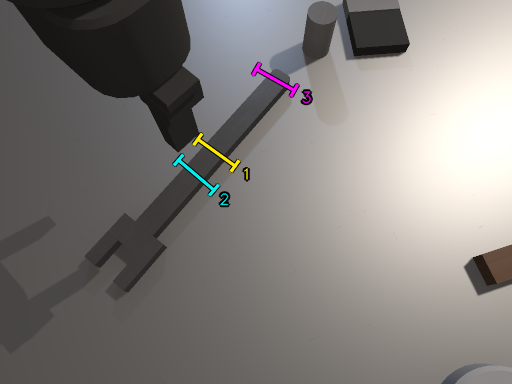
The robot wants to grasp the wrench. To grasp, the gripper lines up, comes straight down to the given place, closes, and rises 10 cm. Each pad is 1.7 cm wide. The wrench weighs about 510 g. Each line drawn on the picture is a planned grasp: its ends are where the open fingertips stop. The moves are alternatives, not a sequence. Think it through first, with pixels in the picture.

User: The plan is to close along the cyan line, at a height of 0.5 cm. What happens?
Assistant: Open fingertips: (178, 160) and (213, 190)
Way in: clear.
The fingers overlap it by 0.7 cm from their tips.
Width at the pads: 2.0 cm
Once gripped, the pads press on it head-on.
Weight: about 510 g
Center of mass: (195, 174), 0.1 cm horizontally from the middle of where it's gripped
The pads can hold that.
Answer: It's held firmly, and lifts cleanly.

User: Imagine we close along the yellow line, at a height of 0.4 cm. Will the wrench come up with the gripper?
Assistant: Open fingertips: (197, 139) and (235, 166)
Way in: clear.
The fingers overlap it by 0.7 cm from their tips.
Width at the pads: 1.9 cm
Once gripped, the pads press on it head-on.
Weight: about 510 g
Center of mass: (195, 174), 2.9 cm horizontally from the middle of where it's gripped
The pads can hold that.
Answer: Yes
